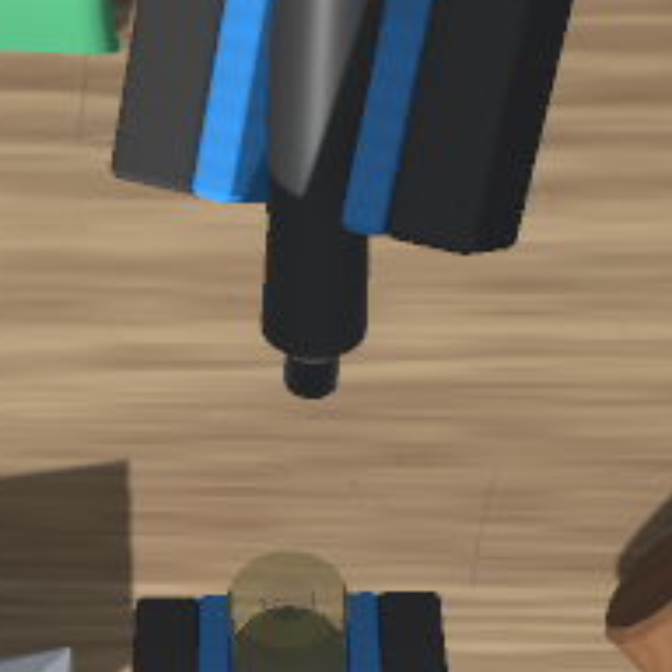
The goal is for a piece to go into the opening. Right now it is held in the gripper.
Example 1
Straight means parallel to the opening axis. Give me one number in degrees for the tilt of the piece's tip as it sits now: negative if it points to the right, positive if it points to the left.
+2.4°
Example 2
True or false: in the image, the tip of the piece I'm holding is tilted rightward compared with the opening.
False
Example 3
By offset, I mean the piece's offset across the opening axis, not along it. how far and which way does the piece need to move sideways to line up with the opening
1.9 mm left
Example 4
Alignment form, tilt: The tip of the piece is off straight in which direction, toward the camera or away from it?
The tip is off straight by 7.8° toward the camera.
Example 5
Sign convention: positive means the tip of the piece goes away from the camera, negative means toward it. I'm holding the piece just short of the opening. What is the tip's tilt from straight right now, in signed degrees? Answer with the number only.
-7.8
